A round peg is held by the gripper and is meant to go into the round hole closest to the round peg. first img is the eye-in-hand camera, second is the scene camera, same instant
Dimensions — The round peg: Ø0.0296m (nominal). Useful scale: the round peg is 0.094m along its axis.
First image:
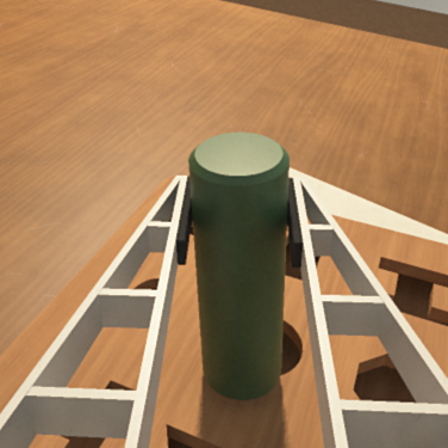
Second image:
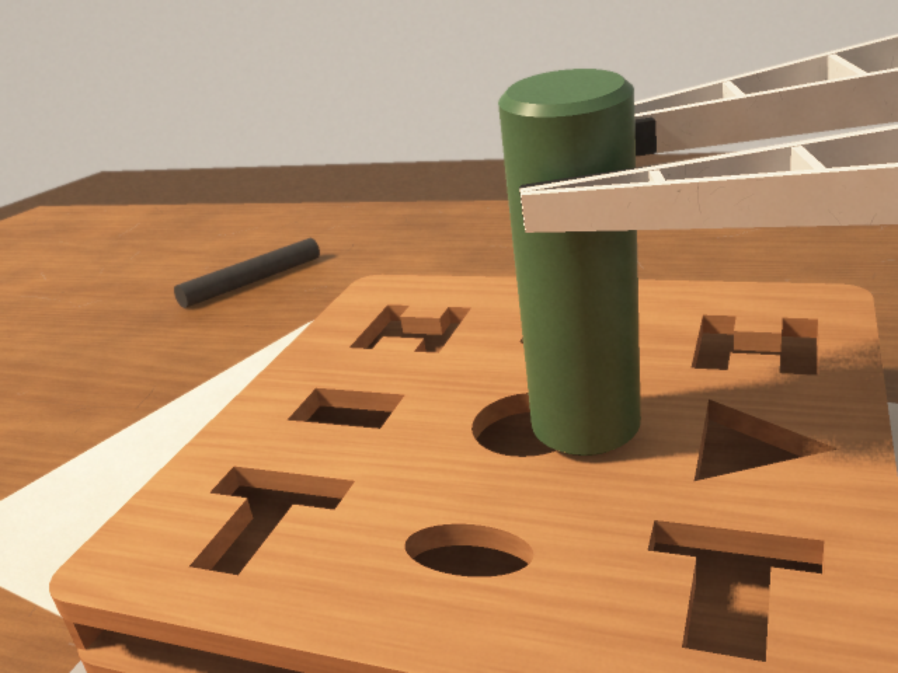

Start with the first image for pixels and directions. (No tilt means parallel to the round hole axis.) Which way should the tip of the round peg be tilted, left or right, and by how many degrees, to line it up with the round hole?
Left, 4 degrees
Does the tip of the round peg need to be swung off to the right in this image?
No.
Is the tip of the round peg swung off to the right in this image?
Yes.
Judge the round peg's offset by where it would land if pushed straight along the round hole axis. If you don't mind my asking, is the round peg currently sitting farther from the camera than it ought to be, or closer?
closer
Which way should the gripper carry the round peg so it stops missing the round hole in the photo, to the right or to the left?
It should carry it to the right.
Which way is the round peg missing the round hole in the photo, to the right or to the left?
It's missing it to the left.
